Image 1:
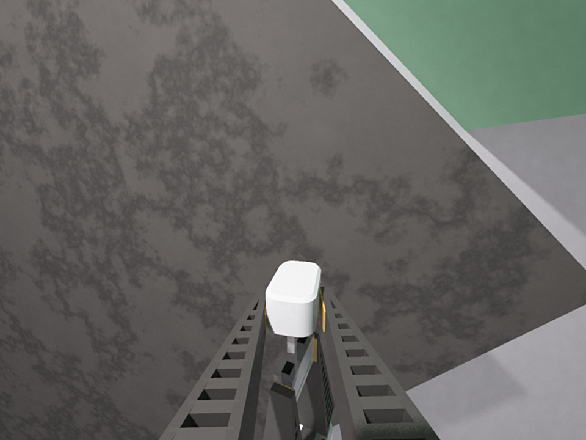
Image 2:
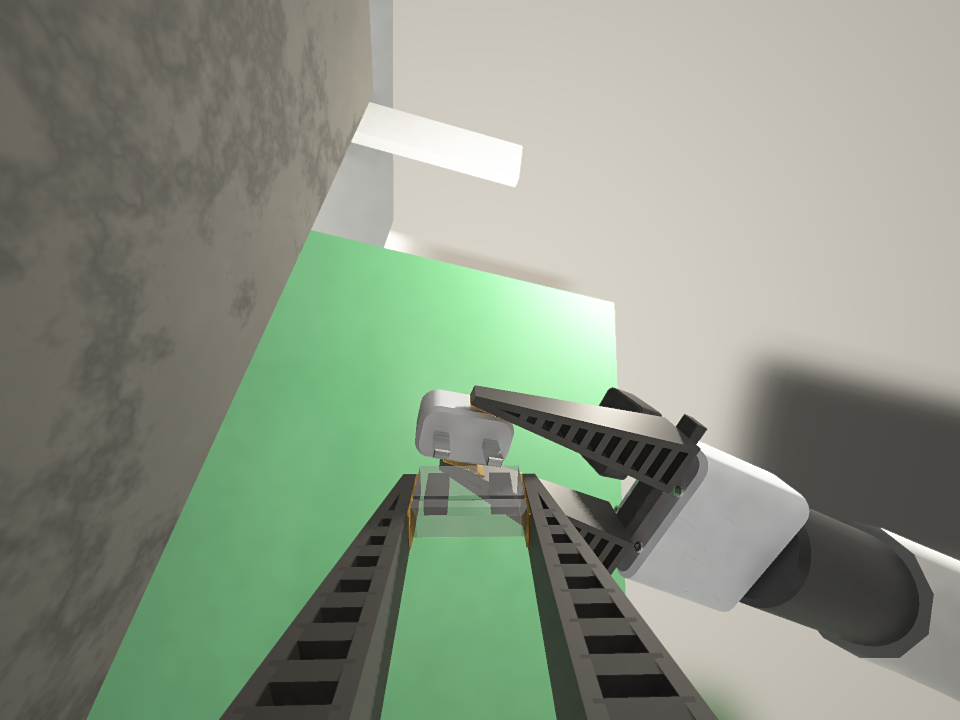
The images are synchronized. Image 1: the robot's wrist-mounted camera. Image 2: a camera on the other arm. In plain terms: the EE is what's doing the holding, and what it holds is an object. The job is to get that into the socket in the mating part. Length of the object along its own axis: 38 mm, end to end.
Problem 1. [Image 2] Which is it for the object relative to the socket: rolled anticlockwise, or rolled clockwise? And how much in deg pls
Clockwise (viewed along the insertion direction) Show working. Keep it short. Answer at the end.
Across its leading end, its midline runs from [433, 453] to [502, 464]
Matched to the socket, that would run from [432, 460] to [503, 457]
So it's rolled about 13° anticlockwise
=> anticlockwise, 13°

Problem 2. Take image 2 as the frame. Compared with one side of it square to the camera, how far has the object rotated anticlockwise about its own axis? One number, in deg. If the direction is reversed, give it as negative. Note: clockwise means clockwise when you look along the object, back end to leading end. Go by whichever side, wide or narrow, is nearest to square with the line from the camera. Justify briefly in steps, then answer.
Across its leading end, its midline runs from [433, 453] to [502, 464]
Square to the camera, that would run from [433, 465] to [503, 452]
So it's rolled about 21° anticlockwise
=> 21

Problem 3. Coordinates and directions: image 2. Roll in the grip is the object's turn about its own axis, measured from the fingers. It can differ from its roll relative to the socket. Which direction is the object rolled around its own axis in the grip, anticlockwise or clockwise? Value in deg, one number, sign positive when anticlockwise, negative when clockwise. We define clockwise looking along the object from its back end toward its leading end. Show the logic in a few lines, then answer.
Across its leading end, its midline runs from [433, 453] to [502, 464]
Square in the fingers, that would run from [435, 447] to [500, 469]
So it's rolled about 11° clockwise
=> -11

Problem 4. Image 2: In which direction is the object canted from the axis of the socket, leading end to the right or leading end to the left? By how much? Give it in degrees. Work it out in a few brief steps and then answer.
Leading end at [468, 458]
30 mm back along its center line: [463, 423]
If it were straight, that would be at [468, 424]
The difference has a component of 5.7 px to the left
At about 2.1 px/mm, that's 5.7 / 2.1 = 2.7 mm
Its back end leans asin(2.7 / 30) = 5° that way, so its leading end points to the right
=> right, 5°
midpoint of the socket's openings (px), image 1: [295, 352]
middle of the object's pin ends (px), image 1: [295, 334]
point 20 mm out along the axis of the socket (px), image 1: [295, 326]
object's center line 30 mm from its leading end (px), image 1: [295, 289]
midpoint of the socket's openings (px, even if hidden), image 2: [469, 479]
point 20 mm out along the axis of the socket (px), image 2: [469, 450]
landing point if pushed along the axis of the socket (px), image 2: [468, 479]
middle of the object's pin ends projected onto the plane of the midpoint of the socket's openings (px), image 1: [296, 351]

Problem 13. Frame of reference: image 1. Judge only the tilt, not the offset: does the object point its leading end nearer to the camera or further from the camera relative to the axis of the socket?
nearer

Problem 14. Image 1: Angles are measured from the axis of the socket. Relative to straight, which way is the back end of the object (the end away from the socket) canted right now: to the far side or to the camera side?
Far side
